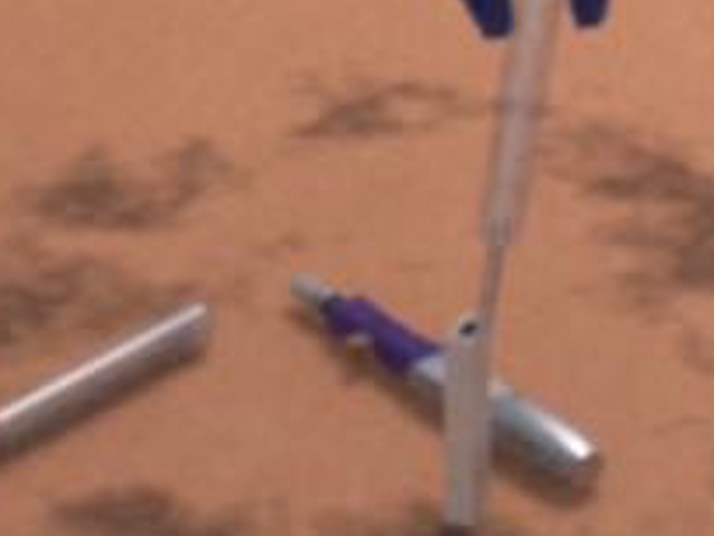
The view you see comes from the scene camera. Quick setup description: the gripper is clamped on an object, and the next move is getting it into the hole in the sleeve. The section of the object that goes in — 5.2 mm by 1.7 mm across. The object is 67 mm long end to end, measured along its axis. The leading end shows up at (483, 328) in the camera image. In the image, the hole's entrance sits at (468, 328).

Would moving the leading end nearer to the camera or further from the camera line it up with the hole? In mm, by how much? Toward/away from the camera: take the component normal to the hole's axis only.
1.7 mm further
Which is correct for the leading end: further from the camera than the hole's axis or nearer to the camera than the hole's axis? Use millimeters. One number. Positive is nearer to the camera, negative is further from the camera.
1.7
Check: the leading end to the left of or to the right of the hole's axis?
Right
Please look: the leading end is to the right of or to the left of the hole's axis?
Right
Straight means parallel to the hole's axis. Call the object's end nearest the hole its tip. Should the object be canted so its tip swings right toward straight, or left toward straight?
Right
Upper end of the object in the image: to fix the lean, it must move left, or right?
left
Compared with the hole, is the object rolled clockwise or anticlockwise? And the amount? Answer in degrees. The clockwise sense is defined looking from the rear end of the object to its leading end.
Hard to tell from this view: somewhere between 19° clockwise and 32° anticlockwise. I'd look again from closer, or from another side.
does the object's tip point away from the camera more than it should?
no
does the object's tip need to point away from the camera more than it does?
yes
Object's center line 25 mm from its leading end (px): (507, 181)
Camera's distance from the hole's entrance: 49.0 cm
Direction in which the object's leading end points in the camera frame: [-0.17, 0.98, 0.11]
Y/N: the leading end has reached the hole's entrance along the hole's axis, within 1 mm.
Yes
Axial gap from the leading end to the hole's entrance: 0.9 mm
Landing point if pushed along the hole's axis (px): (483, 333)
